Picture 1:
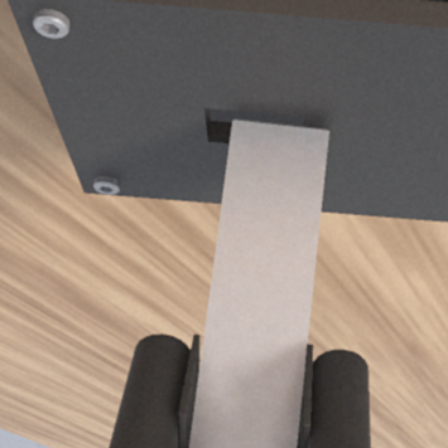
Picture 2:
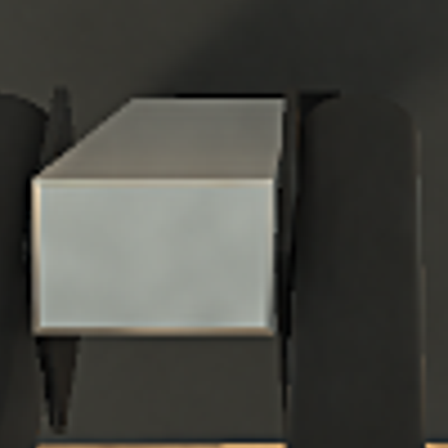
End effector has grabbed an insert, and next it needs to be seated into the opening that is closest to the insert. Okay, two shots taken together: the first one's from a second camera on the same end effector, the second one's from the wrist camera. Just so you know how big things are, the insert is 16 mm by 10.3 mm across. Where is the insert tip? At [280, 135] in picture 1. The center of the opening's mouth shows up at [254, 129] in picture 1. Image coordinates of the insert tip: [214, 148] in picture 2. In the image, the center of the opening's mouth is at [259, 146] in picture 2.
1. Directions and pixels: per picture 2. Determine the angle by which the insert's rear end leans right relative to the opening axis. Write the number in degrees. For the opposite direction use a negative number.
1.4
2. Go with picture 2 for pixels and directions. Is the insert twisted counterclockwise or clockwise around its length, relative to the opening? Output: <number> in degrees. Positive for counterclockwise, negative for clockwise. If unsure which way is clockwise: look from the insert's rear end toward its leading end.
-1.1
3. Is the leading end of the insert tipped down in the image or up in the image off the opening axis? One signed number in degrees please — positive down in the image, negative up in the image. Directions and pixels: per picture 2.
5.6
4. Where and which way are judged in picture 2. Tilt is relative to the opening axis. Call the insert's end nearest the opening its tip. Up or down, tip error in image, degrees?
Down 5.6°
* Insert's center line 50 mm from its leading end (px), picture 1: [246, 428]
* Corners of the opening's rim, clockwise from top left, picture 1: [203, 108], [304, 116], [302, 149], [207, 141]
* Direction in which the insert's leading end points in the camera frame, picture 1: [0.10, -0.96, 0.26]
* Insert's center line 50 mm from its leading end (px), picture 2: [174, 219]
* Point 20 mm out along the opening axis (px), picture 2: [246, 191]
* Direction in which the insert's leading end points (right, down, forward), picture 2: [0.02, -0.04, 1.00]
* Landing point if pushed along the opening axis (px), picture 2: [214, 147]
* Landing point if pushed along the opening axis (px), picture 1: [281, 131]
